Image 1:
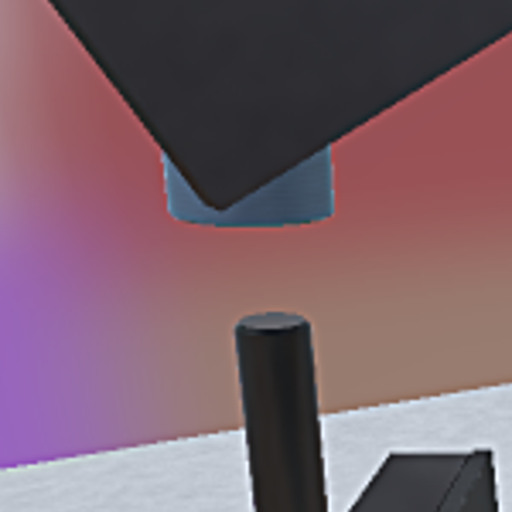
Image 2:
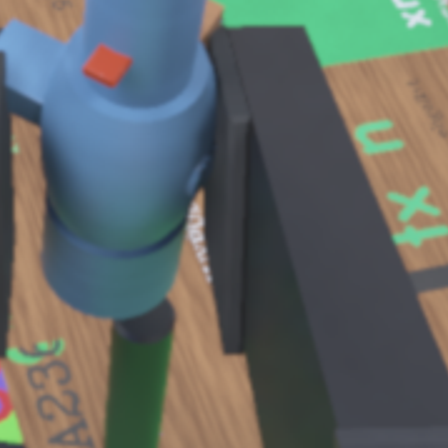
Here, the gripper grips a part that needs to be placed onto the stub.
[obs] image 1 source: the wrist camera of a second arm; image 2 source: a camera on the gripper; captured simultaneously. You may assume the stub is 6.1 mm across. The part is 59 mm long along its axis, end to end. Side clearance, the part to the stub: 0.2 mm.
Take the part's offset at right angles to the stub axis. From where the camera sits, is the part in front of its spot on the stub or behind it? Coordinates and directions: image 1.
in front
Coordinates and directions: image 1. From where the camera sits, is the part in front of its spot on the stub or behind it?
in front
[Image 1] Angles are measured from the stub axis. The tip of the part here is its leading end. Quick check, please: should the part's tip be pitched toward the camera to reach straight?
No
